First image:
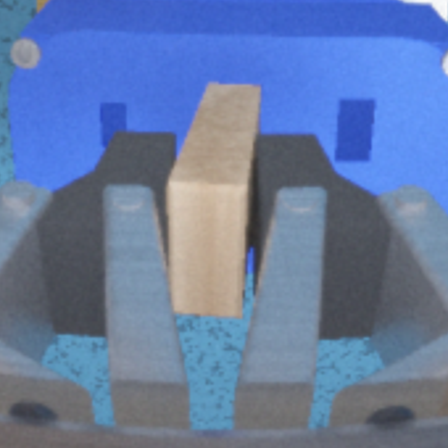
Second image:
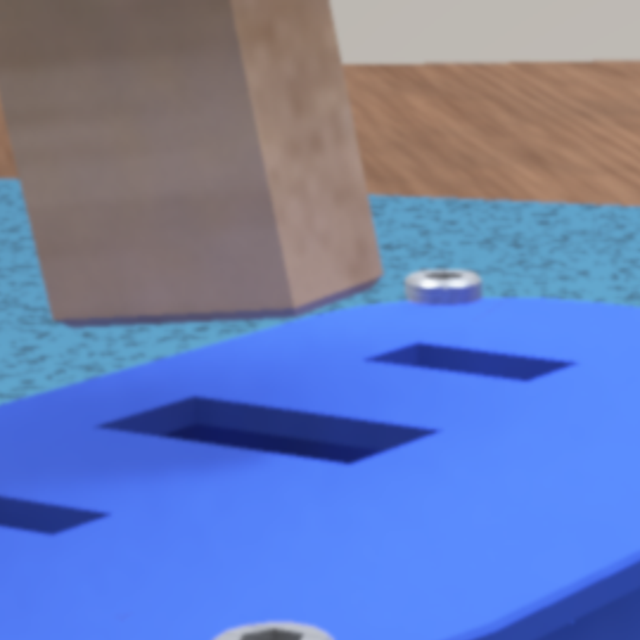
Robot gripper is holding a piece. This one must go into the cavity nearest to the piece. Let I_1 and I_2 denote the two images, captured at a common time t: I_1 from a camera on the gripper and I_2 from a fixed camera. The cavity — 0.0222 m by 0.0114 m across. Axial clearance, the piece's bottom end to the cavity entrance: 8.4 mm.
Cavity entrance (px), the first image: (234, 130)
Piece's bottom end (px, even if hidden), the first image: (233, 133)
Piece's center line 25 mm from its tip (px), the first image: (223, 179)
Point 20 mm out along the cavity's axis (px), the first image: (232, 176)
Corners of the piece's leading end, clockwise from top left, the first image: (212, 86), (257, 88), (253, 178), (210, 176)
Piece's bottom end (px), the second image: (220, 309)
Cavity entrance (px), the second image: (268, 428)
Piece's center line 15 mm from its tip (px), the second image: (174, 97)
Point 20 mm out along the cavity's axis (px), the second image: (252, 148)
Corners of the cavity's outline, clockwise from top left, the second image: (92, 427), (194, 395), (443, 430), (350, 464)
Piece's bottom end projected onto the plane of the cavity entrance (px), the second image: (227, 423)
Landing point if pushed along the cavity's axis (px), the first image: (234, 115)
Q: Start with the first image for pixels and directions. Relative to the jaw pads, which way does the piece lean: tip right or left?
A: Right
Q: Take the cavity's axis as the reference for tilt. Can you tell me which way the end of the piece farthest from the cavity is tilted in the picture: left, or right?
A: Left
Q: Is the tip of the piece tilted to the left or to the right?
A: The tip is tilted to the right.
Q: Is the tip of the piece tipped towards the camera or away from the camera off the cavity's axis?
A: Away
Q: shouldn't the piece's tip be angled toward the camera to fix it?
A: yes
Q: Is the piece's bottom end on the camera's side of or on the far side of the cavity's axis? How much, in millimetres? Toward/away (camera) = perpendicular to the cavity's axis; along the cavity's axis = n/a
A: 3.6 mm to the camera's side
